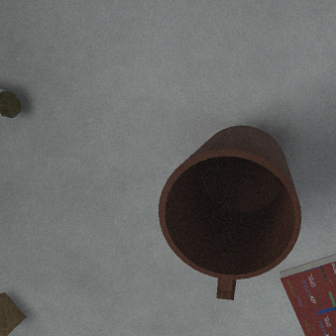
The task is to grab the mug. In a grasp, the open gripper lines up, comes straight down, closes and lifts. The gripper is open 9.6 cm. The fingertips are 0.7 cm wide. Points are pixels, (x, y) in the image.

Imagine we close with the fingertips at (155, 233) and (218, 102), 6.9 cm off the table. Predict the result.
It slips out as the fingers close.
